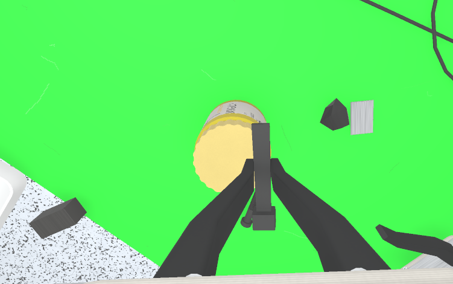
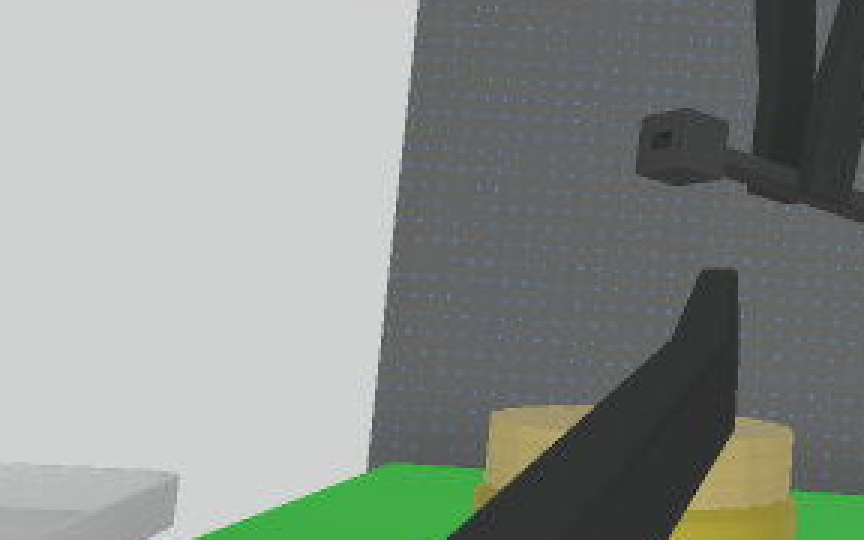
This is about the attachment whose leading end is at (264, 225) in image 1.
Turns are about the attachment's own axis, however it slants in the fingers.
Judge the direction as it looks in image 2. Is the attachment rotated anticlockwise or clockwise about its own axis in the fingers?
anticlockwise
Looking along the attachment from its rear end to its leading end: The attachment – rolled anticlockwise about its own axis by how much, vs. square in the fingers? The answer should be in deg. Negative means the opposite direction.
-6
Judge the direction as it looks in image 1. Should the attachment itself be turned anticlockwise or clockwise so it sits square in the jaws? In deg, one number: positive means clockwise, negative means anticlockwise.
-6
